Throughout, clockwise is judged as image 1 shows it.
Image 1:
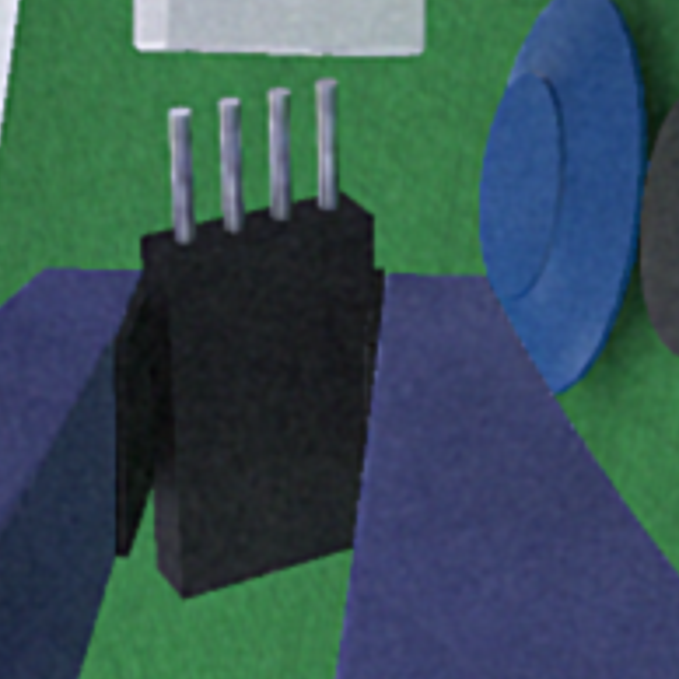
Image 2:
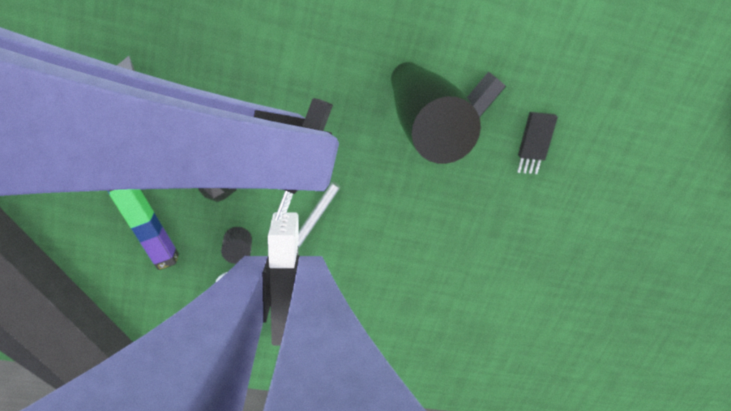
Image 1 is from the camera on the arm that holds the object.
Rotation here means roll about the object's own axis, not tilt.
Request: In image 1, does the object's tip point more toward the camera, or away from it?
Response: toward
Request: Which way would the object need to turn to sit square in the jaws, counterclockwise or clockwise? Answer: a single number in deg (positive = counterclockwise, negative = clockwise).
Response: -30
